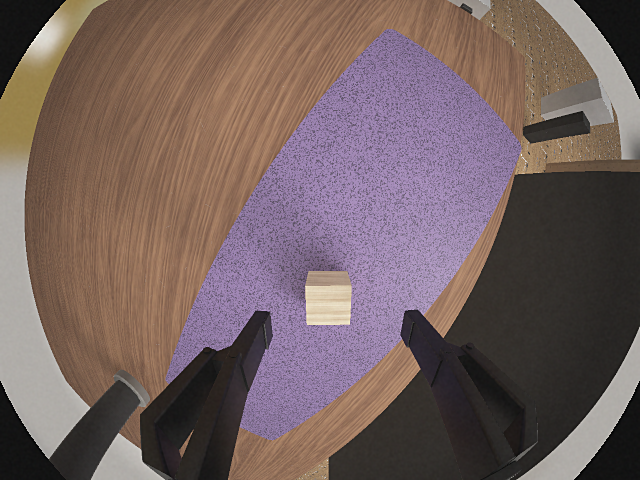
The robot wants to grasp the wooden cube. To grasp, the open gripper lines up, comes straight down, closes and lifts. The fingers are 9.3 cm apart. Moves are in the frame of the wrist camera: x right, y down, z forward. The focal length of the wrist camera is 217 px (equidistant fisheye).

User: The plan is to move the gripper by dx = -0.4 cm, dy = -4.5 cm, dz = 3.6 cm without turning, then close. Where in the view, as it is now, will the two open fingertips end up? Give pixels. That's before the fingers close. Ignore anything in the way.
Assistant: (275, 257) and (385, 257)

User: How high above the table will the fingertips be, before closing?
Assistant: 1.6 cm

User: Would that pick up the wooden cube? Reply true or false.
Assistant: false

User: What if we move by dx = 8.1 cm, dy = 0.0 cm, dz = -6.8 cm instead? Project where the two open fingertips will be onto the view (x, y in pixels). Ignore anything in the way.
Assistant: (427, 375) and (545, 336)

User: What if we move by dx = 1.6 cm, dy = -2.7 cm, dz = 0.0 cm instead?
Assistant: (293, 288) and (425, 285)

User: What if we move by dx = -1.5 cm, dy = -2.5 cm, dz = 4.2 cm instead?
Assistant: (264, 278) and (370, 279)

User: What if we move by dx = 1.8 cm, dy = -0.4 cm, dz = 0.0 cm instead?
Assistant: (297, 319) and (424, 315)

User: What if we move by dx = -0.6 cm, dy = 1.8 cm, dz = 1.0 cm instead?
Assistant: (268, 340) and (388, 340)

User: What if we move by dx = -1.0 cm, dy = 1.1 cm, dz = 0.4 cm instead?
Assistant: (260, 335) and (385, 336)

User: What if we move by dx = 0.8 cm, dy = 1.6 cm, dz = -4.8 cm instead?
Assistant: (270, 383) and (440, 374)

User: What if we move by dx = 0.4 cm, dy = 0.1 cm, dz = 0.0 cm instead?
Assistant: (277, 325) and (407, 323)
